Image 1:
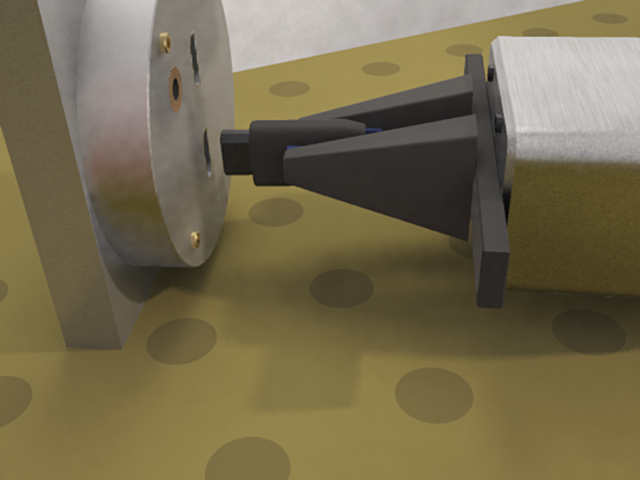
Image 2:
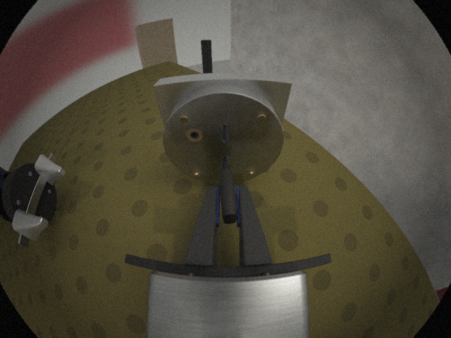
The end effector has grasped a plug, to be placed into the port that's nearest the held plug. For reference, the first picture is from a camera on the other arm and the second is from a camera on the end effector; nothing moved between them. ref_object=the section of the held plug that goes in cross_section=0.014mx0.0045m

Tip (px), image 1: [223, 154]
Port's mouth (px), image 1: [207, 154]
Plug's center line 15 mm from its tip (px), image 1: [272, 153]
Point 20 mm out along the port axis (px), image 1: [272, 155]
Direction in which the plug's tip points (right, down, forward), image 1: [-1.00, 0.01, 0.06]
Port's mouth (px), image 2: [224, 162]
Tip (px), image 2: [224, 167]
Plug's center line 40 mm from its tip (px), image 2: [229, 215]
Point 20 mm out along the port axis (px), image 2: [225, 183]
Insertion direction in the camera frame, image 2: [-0.02, -0.78, 0.63]
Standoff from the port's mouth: 4.9 mm
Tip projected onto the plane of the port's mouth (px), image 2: [224, 162]
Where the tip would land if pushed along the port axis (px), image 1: [207, 154]

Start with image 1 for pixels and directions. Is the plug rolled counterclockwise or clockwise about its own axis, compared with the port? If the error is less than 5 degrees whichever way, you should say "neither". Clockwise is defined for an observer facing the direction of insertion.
neither

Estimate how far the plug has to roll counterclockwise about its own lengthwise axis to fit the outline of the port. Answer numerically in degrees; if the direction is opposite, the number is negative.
0

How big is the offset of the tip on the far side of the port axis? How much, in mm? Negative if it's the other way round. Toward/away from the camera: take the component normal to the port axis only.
-0.1

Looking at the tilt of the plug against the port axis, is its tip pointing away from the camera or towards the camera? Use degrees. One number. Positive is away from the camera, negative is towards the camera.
-3
